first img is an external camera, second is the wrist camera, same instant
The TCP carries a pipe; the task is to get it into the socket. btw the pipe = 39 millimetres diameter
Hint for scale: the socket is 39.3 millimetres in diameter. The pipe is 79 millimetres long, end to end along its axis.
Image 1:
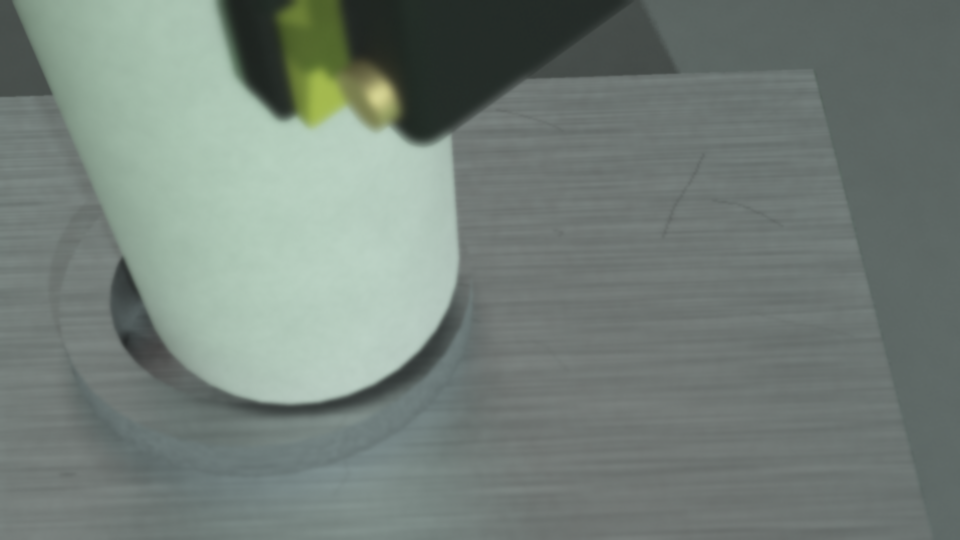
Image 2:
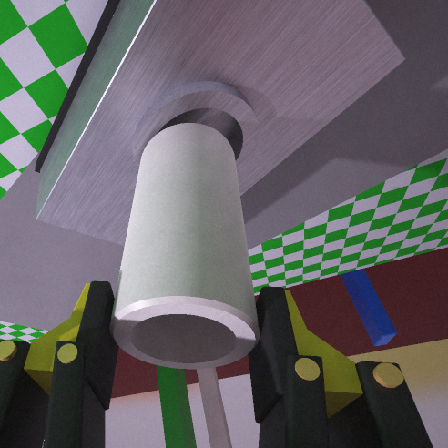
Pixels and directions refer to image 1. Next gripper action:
Tilt the pipe's back end 3 deg to the right and 14 deg further from the camera, pivoting on its tip. Shift the pipe 4.6 mm to the left and 2.7 mm further from the camera. Then push it straight in.
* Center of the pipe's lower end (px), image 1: (300,258)
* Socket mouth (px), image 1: (266,281)
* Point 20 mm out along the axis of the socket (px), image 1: (246,166)
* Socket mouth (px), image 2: (195,152)
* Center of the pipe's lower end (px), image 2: (186,169)
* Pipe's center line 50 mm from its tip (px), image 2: (184,259)
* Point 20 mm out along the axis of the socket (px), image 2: (204,187)
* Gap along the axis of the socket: 5.9 mm
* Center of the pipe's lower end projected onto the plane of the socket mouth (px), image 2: (184,159)
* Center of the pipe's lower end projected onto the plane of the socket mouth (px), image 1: (305,290)
